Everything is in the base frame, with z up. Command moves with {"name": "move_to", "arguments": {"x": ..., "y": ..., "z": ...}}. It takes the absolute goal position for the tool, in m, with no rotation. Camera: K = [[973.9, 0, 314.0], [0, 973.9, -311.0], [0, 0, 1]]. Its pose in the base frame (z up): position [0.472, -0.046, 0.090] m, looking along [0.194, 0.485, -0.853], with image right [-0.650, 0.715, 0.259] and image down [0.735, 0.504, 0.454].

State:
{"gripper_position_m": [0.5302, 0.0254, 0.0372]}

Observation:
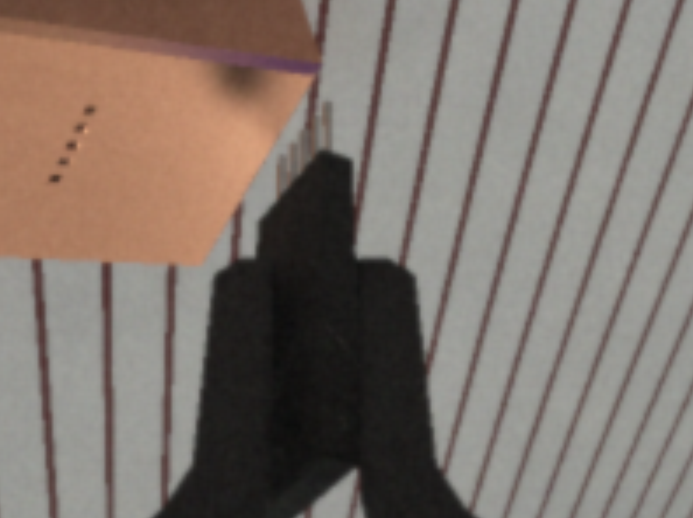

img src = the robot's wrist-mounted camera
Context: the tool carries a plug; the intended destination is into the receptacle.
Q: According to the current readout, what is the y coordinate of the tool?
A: 0.0254
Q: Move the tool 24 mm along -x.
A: {"name": "move_to", "arguments": {"x": 0.5062, "y": 0.0254, "z": 0.0372}}
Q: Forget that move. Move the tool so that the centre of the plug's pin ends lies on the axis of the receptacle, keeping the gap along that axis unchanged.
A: {"name": "move_to", "arguments": {"x": 0.5442, "y": 0.0055, "z": 0.0372}}
